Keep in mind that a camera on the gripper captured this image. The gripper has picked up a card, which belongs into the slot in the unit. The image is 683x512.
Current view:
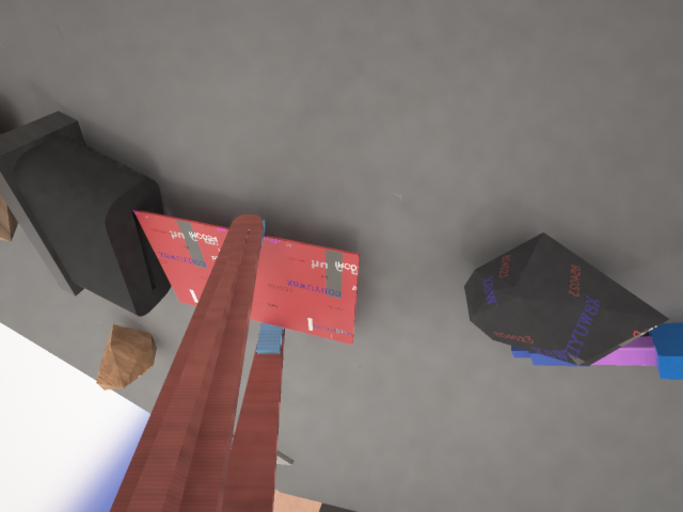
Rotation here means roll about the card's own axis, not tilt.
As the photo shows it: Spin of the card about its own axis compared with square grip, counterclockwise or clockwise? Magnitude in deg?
4° clockwise
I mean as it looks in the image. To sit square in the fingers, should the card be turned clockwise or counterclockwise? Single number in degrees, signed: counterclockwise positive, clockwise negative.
4
